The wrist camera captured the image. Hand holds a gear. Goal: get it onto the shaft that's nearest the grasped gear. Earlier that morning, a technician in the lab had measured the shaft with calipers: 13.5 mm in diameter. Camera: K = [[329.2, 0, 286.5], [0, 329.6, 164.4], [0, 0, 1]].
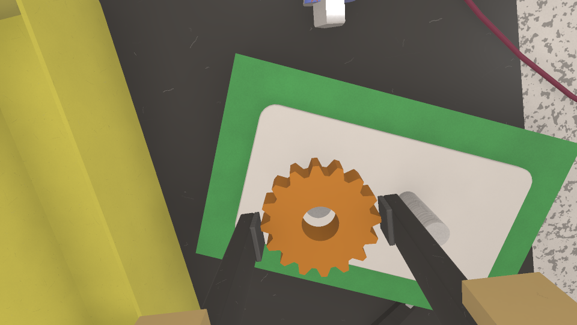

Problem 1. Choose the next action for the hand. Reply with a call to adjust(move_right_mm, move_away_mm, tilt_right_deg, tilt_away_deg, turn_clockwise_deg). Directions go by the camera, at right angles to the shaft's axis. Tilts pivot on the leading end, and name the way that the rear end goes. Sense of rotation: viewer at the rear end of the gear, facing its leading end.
adjust(0.3, 0.4, 0, 0, 0)

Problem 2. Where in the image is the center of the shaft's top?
[318, 205]

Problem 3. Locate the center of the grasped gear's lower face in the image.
[318, 211]

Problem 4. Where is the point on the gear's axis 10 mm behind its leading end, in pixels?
[319, 219]

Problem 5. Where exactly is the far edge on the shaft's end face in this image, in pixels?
[320, 217]

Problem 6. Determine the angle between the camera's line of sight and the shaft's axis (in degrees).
22

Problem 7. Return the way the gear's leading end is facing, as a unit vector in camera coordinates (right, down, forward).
[0.04, -0.26, 0.96]

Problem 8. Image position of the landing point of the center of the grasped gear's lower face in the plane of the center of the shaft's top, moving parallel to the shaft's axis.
[317, 204]

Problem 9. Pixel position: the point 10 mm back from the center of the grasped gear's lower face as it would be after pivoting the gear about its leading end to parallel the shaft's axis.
[319, 219]
